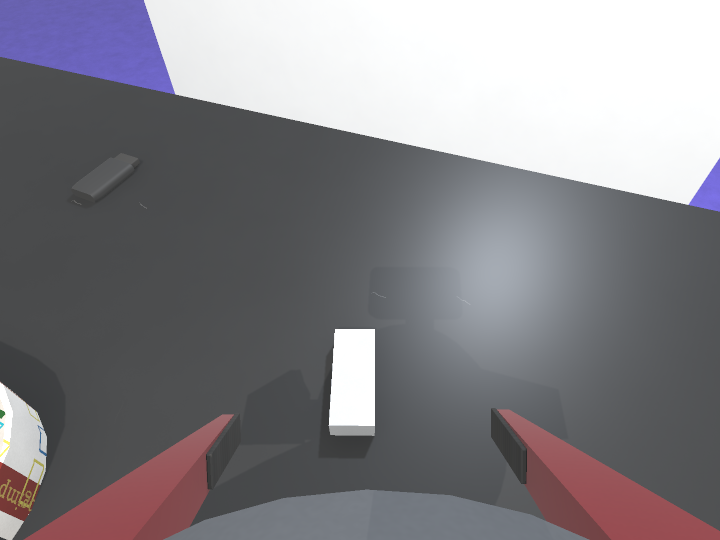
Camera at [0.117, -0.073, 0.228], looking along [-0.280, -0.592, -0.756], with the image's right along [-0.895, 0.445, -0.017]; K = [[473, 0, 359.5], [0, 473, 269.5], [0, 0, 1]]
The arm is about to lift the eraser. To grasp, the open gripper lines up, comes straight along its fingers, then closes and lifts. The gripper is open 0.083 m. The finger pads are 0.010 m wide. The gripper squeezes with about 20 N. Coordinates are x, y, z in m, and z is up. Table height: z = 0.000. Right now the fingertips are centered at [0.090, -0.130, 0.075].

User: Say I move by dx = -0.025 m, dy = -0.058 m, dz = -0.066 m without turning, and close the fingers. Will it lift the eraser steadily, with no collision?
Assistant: Yes
